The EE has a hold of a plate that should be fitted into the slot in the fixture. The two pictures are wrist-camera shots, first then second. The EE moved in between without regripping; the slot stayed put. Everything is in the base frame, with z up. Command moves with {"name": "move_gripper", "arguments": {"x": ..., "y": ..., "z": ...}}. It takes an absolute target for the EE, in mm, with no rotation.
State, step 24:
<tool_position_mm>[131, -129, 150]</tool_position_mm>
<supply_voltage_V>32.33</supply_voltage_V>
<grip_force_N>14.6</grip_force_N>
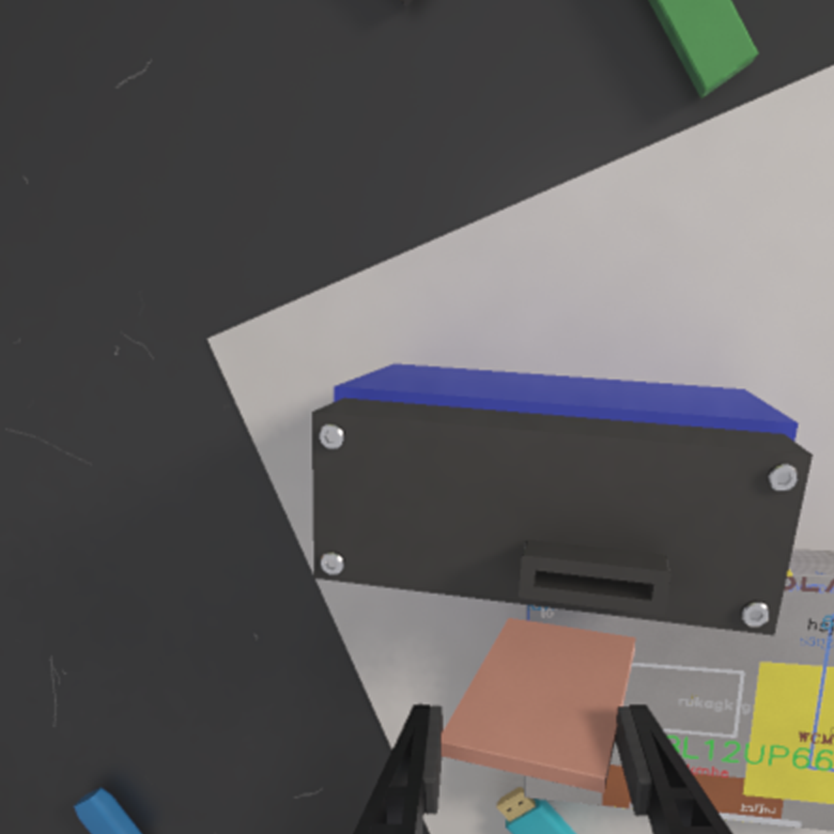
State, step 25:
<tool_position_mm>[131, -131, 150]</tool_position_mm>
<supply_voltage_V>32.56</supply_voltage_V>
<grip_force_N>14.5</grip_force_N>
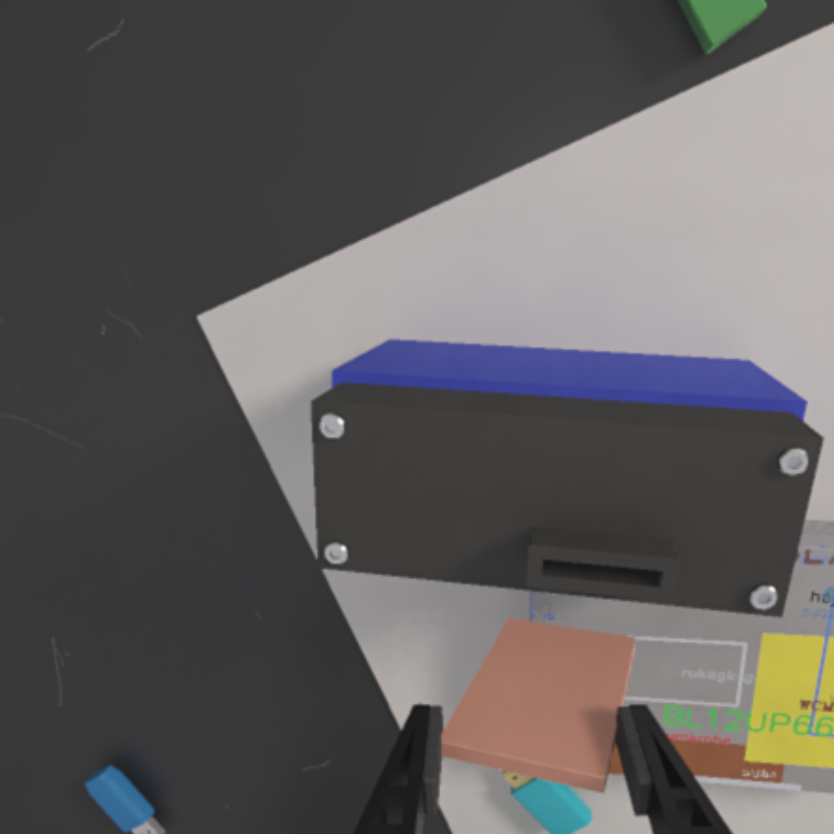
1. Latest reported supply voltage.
32.56 V

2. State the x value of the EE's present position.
131 mm

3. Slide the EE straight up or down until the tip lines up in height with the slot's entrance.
{"name": "move_gripper", "arguments": {"x": 131, "y": -131, "z": 128}}

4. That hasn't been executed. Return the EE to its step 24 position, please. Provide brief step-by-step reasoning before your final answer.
Now at [131, -131, 150]
Move by [0, 2, 0]
x: 131 + 0 = 131
y: -131 + 2 = -129
z: 150 + 0 = 150
Final answer: {"name": "move_gripper", "arguments": {"x": 131, "y": -129, "z": 150}}
